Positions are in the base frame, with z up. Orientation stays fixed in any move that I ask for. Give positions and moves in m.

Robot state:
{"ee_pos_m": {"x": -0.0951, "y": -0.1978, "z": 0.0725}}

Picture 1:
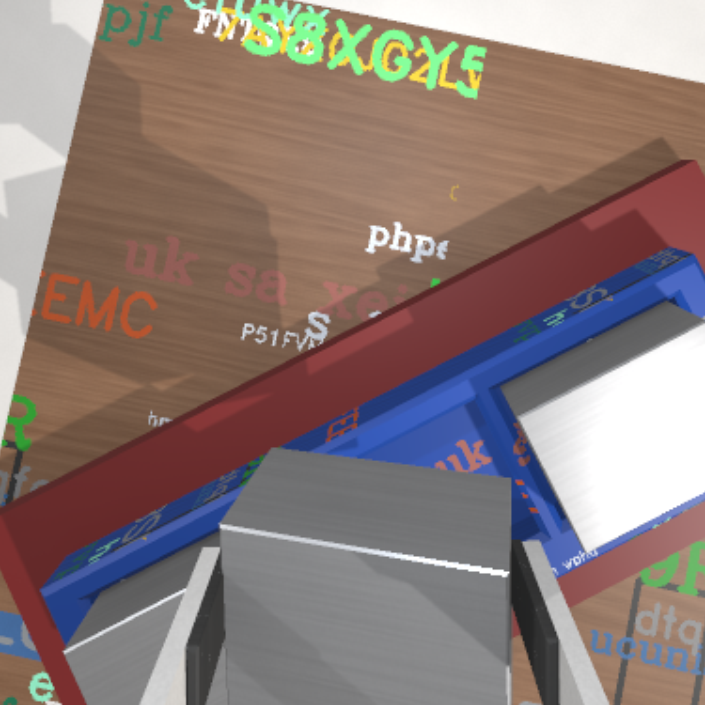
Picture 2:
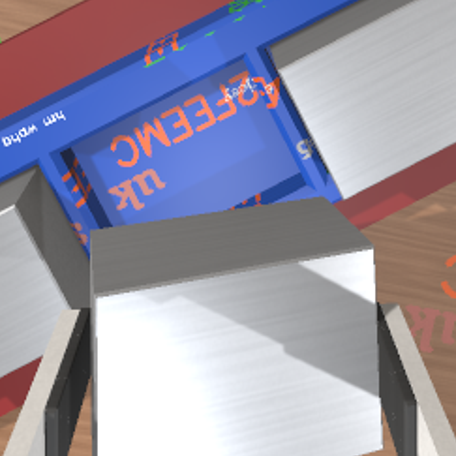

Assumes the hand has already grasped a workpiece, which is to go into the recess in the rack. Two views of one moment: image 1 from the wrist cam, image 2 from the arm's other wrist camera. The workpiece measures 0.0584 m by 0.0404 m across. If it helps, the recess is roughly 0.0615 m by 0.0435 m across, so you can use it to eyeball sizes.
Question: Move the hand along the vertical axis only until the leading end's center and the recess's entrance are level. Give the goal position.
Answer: {"x": -0.0951, "y": -0.1978, "z": 0.0387}
